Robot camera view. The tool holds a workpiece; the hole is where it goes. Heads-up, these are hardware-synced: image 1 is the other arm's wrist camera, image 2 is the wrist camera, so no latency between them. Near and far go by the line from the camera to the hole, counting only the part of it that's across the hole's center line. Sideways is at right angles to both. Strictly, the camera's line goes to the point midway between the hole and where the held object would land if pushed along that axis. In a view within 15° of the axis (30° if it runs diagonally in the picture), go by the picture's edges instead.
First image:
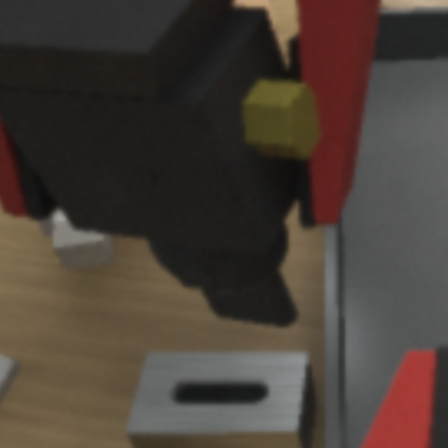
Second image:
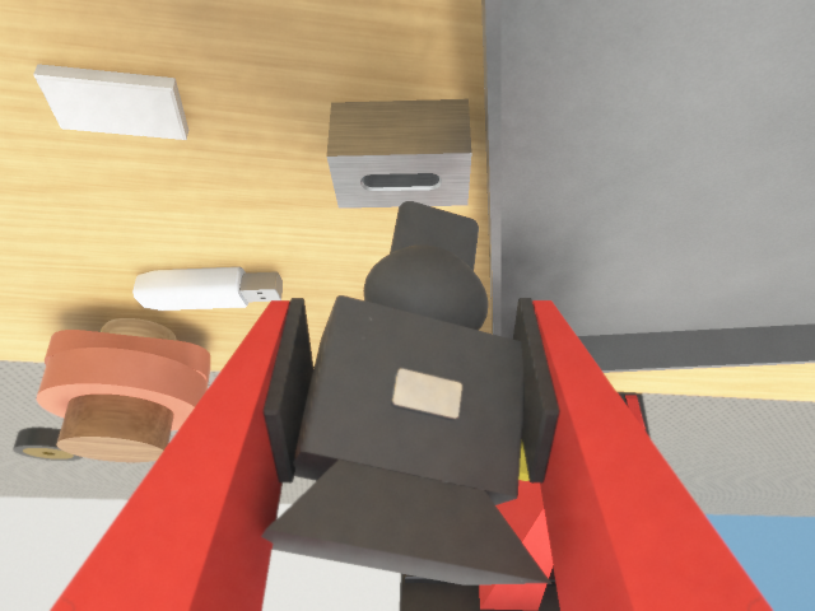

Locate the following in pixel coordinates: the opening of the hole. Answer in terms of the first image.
(219, 391)
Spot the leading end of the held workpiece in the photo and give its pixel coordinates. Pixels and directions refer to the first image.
(256, 314)
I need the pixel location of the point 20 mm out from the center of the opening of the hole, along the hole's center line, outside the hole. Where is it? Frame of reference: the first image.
(196, 322)
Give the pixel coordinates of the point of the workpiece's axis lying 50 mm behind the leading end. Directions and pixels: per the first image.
(140, 79)
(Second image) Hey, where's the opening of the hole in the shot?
(401, 182)
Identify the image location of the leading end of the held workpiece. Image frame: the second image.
(439, 215)
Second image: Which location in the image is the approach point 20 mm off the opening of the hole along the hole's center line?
(400, 256)
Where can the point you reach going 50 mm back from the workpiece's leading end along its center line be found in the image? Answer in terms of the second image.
(401, 454)
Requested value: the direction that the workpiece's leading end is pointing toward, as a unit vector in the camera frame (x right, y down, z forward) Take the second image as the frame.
[0.15, -0.88, 0.46]
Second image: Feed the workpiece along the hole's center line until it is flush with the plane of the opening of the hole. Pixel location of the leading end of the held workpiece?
(438, 161)
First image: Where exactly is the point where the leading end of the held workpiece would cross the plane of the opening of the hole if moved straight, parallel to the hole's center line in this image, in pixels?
(269, 363)
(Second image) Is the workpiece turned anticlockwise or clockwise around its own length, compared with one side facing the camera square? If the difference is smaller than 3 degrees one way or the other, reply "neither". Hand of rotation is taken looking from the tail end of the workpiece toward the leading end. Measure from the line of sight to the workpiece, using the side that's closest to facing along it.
clockwise
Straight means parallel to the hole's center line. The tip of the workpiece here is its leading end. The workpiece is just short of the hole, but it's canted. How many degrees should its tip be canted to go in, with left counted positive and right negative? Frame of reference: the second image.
+9°
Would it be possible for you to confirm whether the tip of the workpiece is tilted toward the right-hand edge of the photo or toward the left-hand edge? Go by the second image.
It is tilted toward the right-hand edge.
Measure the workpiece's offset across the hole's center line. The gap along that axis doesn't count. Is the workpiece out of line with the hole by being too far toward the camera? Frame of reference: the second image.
Yes
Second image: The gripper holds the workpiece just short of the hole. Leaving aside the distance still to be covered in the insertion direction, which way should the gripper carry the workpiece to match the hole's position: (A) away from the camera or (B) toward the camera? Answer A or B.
A
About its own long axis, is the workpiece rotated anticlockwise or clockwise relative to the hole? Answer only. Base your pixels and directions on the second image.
clockwise
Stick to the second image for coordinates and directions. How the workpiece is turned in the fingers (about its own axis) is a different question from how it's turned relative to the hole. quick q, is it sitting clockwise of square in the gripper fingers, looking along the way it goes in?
yes
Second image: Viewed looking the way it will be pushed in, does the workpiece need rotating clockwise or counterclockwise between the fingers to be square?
counterclockwise
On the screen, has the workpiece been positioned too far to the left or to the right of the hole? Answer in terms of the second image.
It has been positioned too far to the right.
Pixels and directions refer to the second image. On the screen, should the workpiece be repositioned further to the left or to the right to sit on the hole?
It should be repositioned further to the left.
